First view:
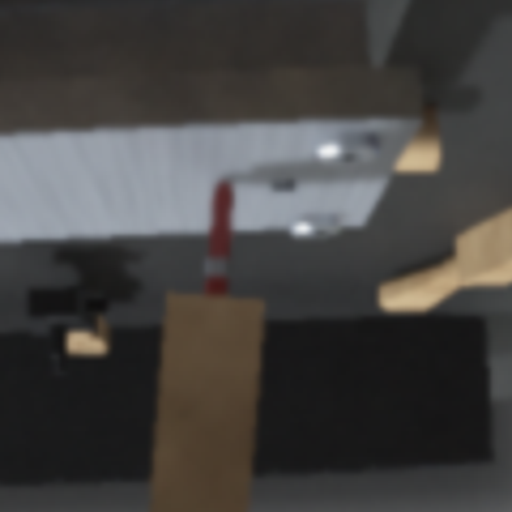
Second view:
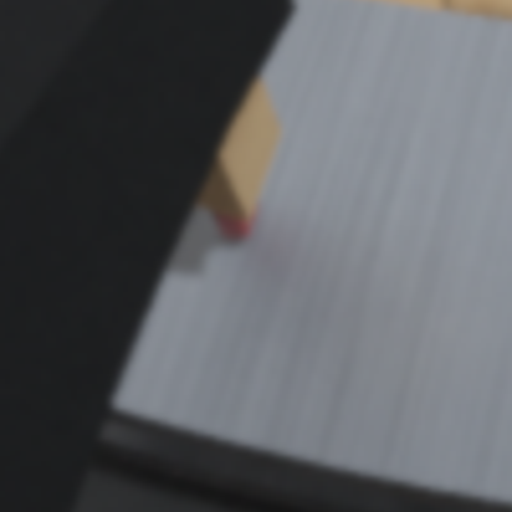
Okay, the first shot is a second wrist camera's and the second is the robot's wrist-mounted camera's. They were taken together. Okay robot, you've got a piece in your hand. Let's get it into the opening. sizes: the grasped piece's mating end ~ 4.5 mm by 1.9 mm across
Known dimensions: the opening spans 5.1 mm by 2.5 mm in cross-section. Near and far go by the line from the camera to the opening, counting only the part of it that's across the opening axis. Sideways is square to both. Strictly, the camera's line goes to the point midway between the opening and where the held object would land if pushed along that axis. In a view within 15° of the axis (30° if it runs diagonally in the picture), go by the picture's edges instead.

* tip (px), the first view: (224, 185)
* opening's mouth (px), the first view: (284, 185)
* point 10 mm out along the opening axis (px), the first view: (289, 295)
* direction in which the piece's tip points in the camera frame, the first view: [0.08, -0.99, 0.07]
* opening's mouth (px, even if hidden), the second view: (200, 176)
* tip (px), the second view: (244, 224)
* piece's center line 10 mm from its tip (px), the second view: (217, 164)
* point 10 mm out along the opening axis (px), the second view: (159, 112)
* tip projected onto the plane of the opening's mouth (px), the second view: (247, 227)
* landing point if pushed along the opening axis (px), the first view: (224, 179)
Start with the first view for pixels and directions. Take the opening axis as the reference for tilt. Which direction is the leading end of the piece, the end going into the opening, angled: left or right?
right
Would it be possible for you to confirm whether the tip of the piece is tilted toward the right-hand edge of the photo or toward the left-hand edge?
It is tilted toward the right-hand edge.
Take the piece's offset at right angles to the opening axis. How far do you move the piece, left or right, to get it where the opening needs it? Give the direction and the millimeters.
5.3 mm right
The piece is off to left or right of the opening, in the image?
Left
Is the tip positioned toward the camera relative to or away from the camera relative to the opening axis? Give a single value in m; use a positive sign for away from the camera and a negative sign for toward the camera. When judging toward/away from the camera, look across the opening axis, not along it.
-0.0040
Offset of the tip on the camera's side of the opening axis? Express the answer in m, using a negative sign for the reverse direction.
0.0040
